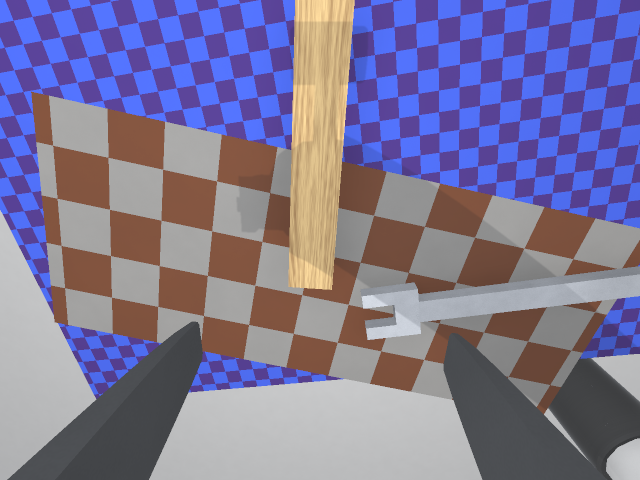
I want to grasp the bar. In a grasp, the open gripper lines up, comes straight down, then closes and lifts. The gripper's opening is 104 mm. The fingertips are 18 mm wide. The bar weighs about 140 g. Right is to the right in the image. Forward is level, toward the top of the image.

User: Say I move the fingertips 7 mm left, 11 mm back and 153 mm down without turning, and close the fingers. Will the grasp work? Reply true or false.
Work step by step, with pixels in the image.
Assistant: Open fingertips: (262, 239) and (377, 244)
Their height above the table: 6 mm
Way in: clear.
The fingers overlap it by 24 mm from their tips.
Width at the pads: 37 mm
Once gripped, the pads press on it head-on.
Weight: about 140 g
Center of mass: (317, 161), 72 mm horizontally from the middle of where it's gripped
The pads can hold that.
Answer: true

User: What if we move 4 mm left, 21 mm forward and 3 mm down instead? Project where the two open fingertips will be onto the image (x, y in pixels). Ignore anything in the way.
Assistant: (188, 291) and (442, 302)

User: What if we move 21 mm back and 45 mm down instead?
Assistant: (235, 318) and (414, 326)

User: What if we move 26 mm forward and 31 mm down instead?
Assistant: (218, 255) and (431, 263)

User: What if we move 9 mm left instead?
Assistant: (181, 338) and (425, 349)

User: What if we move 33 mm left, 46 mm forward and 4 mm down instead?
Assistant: (104, 234) and (371, 244)

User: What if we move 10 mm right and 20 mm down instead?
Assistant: (237, 312) and (452, 322)
